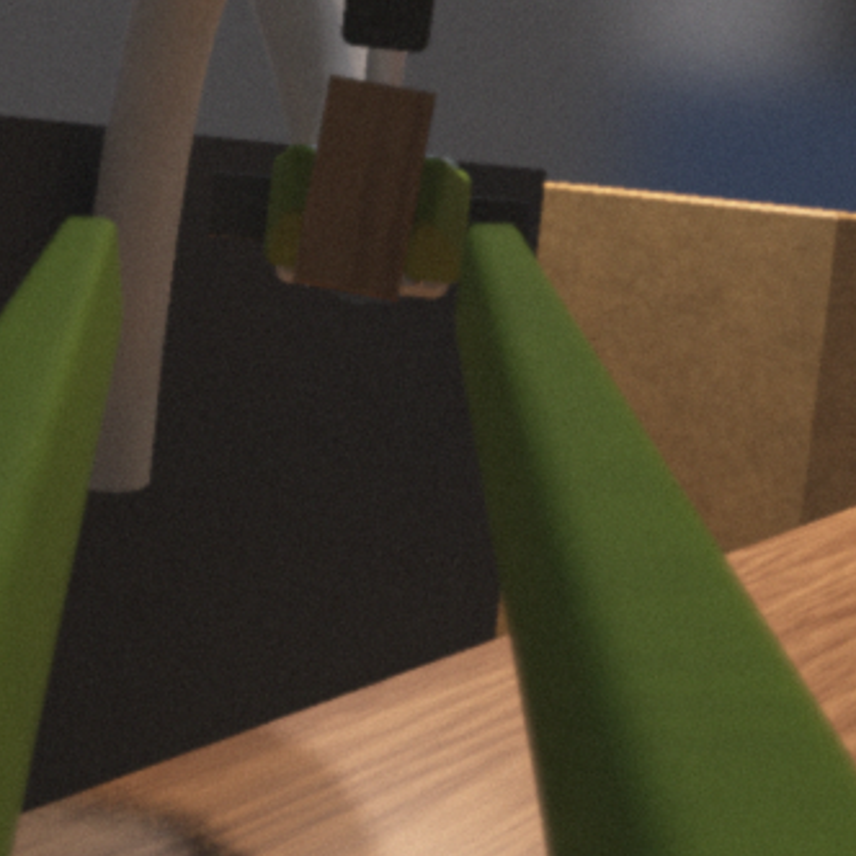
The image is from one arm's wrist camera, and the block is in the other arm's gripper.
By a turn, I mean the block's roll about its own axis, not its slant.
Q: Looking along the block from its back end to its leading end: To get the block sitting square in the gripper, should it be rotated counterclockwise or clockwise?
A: Clockwise

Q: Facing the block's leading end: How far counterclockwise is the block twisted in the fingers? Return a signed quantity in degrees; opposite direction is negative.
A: -5
